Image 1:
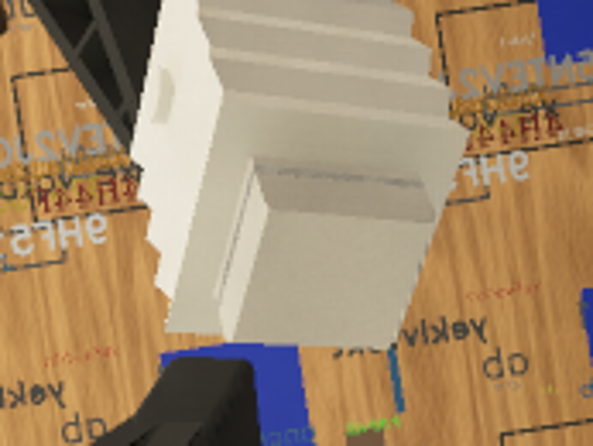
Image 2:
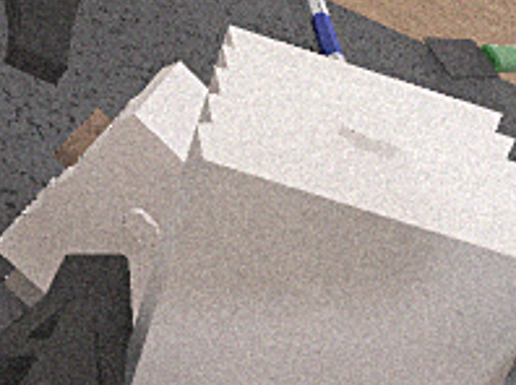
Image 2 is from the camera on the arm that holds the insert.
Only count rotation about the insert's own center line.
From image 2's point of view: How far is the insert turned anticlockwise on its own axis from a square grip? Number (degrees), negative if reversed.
-19
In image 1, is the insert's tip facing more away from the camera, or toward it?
toward
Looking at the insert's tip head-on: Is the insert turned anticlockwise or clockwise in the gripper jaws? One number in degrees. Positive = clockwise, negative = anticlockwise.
-19
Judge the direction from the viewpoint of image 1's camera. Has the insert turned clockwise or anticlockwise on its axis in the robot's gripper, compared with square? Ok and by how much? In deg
19 deg anticlockwise
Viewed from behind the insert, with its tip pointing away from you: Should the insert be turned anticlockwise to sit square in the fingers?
yes
